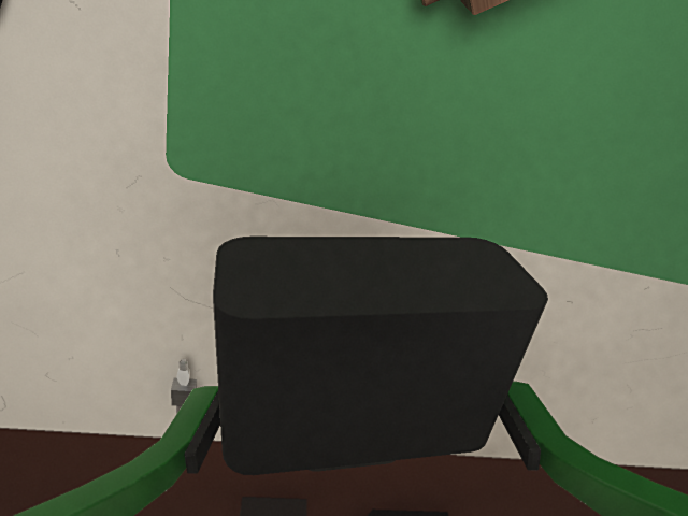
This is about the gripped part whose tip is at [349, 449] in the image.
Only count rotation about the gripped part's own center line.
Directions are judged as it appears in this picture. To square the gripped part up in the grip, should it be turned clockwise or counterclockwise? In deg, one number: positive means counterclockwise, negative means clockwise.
-11
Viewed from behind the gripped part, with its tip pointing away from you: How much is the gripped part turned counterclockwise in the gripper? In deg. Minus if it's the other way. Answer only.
11
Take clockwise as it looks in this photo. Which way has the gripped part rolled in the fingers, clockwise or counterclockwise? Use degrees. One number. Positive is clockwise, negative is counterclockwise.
-11
